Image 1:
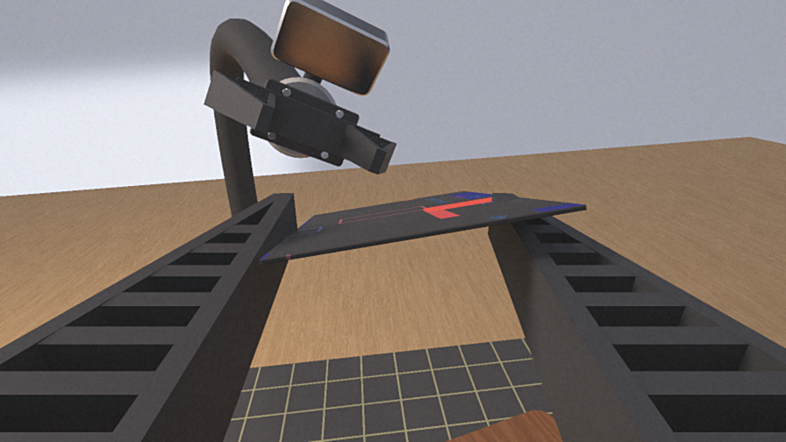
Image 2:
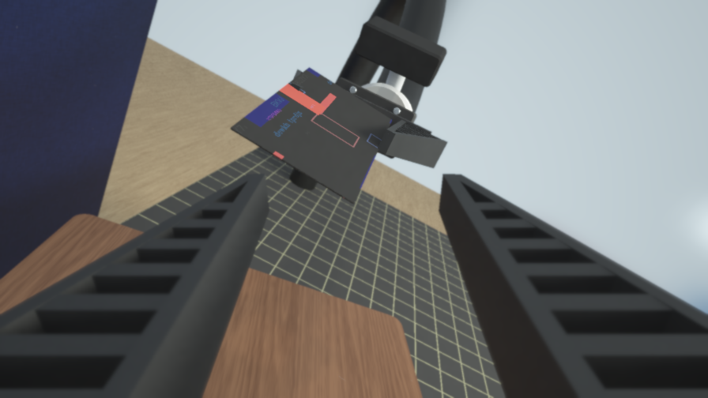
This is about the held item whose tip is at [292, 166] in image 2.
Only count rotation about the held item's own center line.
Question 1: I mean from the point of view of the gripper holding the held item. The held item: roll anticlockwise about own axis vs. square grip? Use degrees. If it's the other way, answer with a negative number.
+9
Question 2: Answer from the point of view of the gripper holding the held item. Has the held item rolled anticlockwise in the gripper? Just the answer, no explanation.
Yes
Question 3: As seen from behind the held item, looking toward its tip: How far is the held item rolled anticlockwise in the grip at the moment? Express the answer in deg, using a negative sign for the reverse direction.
+9
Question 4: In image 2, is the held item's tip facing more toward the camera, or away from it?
Toward
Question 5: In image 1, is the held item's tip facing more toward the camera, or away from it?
Away
